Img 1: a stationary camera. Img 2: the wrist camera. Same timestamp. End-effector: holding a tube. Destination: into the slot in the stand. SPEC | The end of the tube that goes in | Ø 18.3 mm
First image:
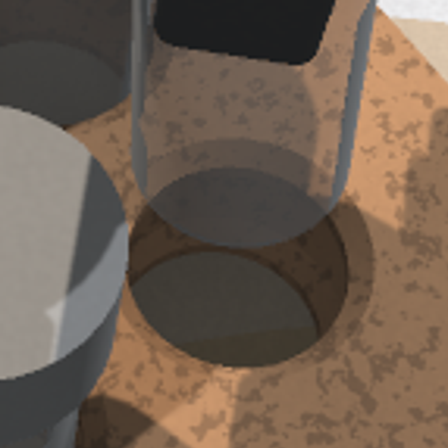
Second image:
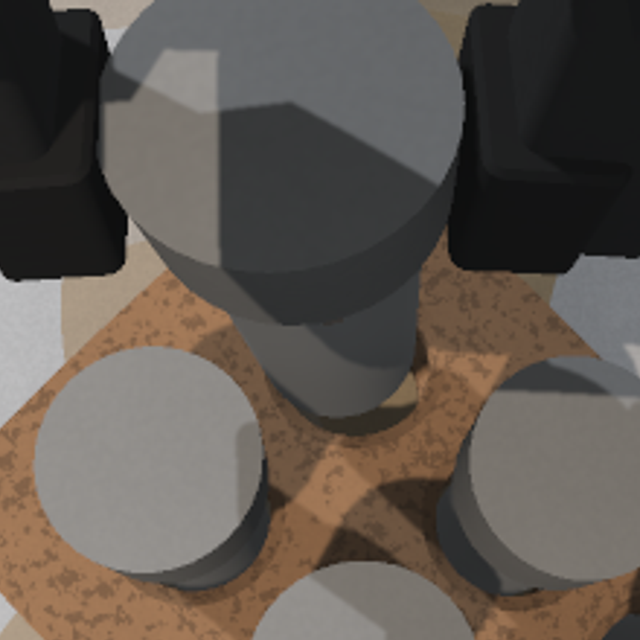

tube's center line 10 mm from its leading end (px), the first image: (245, 93)
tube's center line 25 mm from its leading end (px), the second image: (323, 285)
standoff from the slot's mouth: 13 mm

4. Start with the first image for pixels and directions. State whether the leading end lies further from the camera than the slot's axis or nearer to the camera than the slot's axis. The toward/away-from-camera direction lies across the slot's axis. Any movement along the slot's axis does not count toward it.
further

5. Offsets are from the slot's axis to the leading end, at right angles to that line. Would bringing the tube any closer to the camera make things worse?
No
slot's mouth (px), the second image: (355, 359)
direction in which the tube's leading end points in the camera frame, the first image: [0.02, 0.55, 0.83]
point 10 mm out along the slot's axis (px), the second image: (357, 336)

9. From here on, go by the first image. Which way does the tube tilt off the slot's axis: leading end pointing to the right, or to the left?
right
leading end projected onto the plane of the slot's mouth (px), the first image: (222, 228)

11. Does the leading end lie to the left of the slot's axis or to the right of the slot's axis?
left

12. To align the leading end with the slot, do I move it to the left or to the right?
right
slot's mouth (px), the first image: (239, 256)
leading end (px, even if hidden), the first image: (239, 160)
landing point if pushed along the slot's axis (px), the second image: (335, 372)
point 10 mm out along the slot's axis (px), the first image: (253, 204)
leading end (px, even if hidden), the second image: (337, 343)

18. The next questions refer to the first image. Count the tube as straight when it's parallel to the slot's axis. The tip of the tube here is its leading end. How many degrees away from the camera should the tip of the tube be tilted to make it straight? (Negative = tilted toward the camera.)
4°

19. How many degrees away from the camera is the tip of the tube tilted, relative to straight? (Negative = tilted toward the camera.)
-4°
